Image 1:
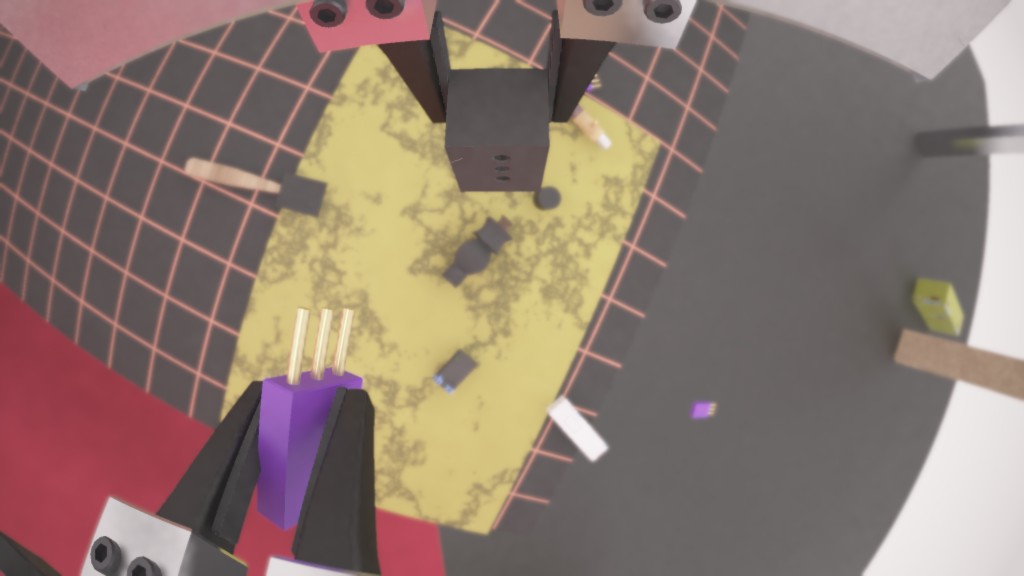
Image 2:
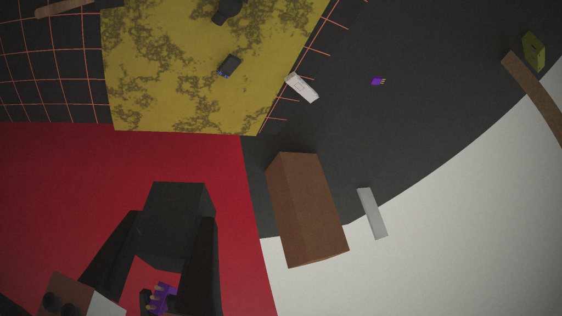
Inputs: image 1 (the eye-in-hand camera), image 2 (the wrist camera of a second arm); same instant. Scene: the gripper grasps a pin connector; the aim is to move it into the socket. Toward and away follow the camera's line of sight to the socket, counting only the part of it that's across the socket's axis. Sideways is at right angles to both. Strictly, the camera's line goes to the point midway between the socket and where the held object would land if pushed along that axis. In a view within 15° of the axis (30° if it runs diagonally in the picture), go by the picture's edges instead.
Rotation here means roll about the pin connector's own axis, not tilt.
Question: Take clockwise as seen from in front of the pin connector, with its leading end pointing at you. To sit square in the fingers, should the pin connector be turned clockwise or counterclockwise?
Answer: counterclockwise
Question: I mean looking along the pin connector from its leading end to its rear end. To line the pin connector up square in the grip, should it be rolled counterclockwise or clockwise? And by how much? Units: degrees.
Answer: counterclockwise, 16°
